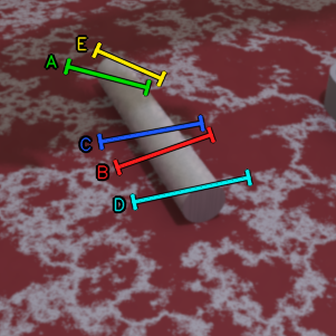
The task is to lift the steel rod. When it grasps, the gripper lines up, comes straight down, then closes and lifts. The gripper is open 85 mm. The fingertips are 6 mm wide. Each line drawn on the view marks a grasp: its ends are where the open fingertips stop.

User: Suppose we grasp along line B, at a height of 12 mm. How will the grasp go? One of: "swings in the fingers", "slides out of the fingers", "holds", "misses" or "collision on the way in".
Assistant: swings in the fingers
